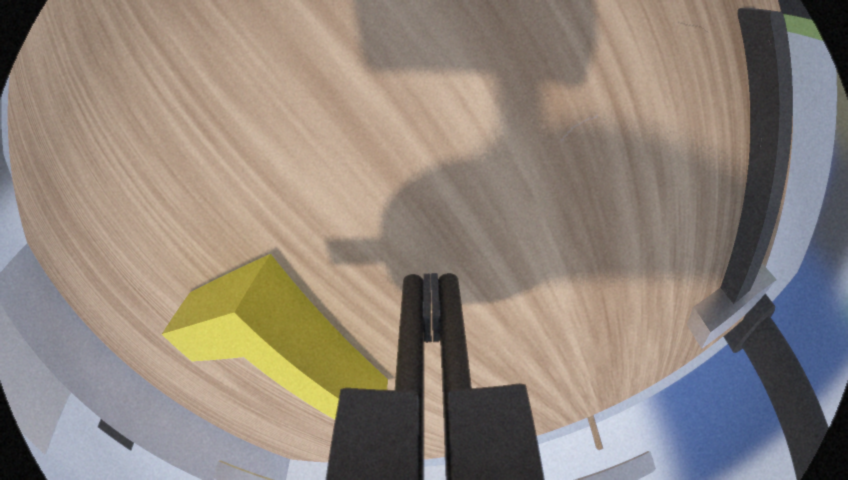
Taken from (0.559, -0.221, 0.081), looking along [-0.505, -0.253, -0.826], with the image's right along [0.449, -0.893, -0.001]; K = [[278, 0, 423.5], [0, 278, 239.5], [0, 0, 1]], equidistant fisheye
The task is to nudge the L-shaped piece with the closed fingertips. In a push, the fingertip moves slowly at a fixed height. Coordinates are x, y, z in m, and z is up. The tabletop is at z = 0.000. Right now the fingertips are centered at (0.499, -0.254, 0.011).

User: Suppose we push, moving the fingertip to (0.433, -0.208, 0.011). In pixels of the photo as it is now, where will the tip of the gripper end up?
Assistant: (284, 338)

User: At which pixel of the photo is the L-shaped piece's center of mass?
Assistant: (276, 348)

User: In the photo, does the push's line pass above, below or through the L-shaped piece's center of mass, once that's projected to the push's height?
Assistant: Through it

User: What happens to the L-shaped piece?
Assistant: It slides along with almost no turn.
